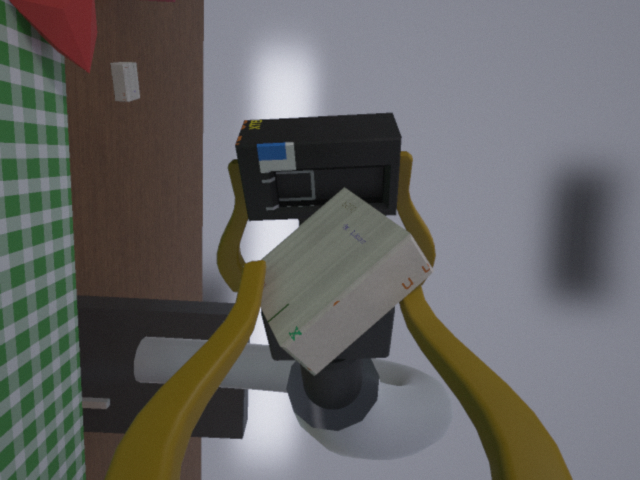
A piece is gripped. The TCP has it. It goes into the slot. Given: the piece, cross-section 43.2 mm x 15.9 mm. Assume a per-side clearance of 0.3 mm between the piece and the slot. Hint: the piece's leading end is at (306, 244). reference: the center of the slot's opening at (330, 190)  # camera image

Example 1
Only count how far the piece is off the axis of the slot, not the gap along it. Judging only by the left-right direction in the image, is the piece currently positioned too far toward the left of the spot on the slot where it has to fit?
Yes

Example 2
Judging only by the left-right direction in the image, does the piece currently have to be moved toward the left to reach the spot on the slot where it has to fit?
No

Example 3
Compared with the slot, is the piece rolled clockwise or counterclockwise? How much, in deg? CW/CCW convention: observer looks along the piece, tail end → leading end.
Counterclockwise, 30°

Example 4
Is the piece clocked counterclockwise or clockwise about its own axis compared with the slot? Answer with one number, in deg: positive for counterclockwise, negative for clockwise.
30

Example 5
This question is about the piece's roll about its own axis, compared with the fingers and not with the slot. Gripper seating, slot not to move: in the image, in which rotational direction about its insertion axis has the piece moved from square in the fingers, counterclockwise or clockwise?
Counterclockwise

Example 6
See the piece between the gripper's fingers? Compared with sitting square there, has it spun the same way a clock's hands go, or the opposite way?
It has spun the opposite way to a clock's hands, by 33°.

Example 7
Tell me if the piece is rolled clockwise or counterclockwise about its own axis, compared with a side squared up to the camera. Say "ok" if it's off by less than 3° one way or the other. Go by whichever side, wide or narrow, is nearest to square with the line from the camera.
ok

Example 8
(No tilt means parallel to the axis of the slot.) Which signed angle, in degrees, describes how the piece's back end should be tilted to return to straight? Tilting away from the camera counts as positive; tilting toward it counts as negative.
+11°

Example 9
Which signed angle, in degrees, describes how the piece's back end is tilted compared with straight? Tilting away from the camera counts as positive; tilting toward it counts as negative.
-11°

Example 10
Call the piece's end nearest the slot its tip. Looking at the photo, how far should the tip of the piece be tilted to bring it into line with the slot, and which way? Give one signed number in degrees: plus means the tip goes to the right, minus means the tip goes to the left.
23°

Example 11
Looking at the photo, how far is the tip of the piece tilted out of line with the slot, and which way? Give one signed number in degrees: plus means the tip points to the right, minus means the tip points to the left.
-23°

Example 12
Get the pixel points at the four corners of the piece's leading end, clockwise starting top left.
(246, 272), (342, 190), (362, 218), (272, 296)

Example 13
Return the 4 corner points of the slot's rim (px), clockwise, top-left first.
(273, 174), (385, 169), (383, 205), (278, 209)

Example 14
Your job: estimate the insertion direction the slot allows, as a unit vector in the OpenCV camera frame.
[0.01, -0.60, 0.80]

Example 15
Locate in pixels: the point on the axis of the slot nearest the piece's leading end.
(331, 244)

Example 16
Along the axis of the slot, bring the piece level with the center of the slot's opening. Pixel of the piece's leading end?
(308, 190)
